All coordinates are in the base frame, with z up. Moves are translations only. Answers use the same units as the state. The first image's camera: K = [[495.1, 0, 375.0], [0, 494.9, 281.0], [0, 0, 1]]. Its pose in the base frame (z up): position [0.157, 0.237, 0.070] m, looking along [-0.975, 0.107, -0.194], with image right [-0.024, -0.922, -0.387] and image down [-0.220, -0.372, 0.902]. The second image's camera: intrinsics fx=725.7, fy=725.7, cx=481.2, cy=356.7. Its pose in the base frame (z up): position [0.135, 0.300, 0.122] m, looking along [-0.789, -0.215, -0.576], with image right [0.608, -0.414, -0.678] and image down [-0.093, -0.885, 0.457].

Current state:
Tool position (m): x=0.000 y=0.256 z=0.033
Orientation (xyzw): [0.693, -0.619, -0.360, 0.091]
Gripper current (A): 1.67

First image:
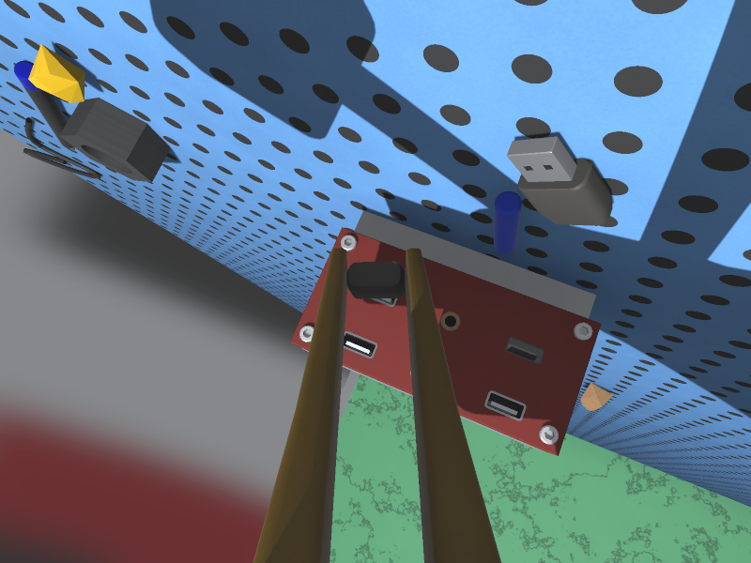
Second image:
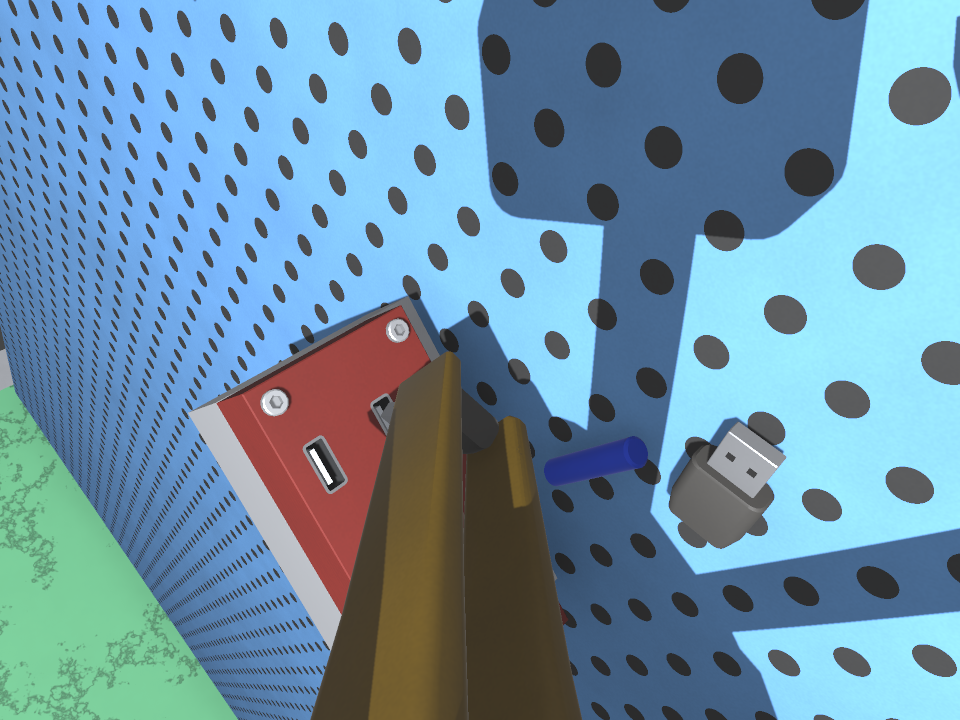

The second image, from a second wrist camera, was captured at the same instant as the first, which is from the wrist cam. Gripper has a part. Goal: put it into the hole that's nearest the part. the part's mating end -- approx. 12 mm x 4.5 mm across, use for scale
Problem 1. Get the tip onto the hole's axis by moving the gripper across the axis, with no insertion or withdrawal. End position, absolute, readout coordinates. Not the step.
x=0.000 y=0.257 z=0.032
